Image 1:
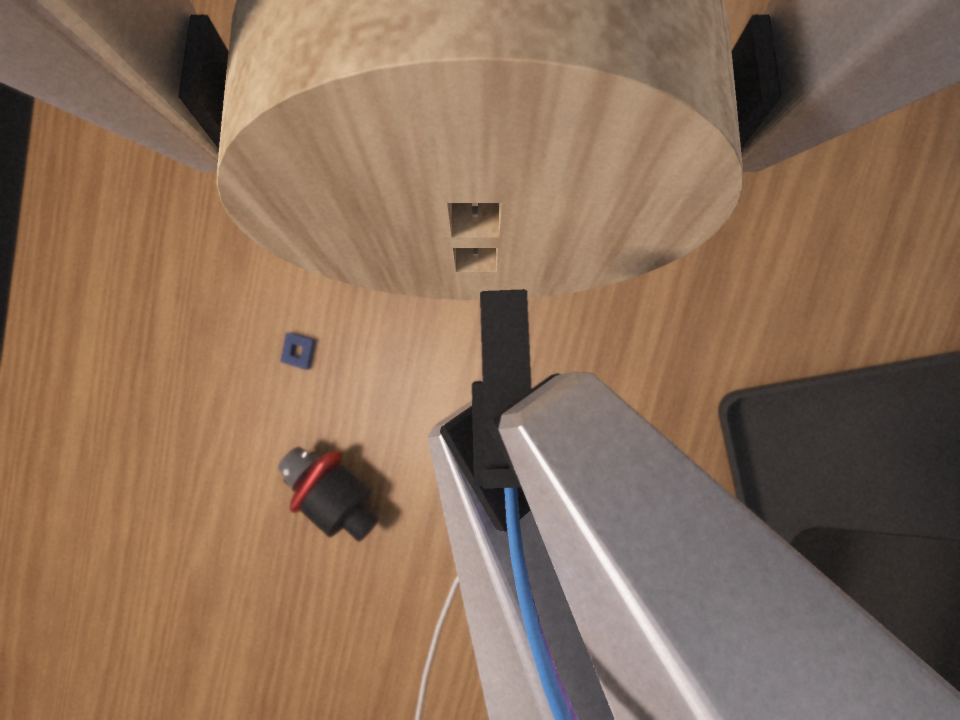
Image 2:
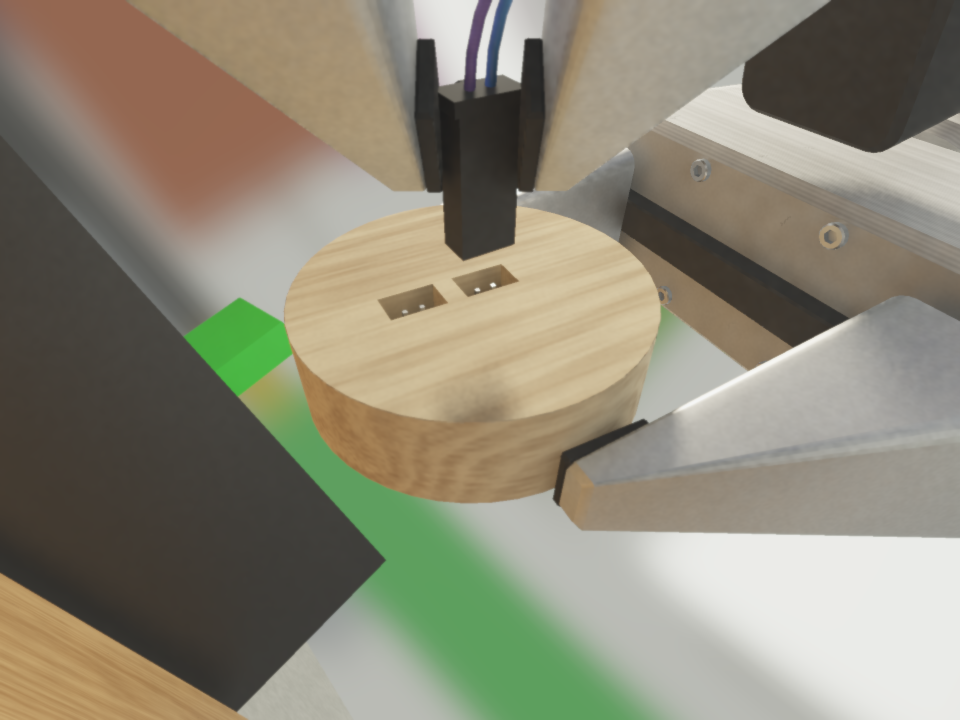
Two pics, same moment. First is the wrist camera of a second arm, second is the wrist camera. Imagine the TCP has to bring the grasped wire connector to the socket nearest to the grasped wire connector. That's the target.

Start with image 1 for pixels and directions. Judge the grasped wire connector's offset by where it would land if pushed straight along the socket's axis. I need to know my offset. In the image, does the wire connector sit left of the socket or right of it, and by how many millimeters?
Right of it, 4 mm
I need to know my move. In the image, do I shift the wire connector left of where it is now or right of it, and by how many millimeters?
Left of it, 4 mm
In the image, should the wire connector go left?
Yes
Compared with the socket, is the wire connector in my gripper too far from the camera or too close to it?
It's too far from the camera.
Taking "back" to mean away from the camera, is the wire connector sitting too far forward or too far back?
too far back
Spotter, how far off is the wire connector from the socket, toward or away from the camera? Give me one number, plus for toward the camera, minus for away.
-3 mm
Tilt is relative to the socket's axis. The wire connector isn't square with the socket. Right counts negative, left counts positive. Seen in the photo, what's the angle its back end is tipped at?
-2°
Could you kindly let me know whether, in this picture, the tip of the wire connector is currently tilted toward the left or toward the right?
The tip is tilted toward the left.
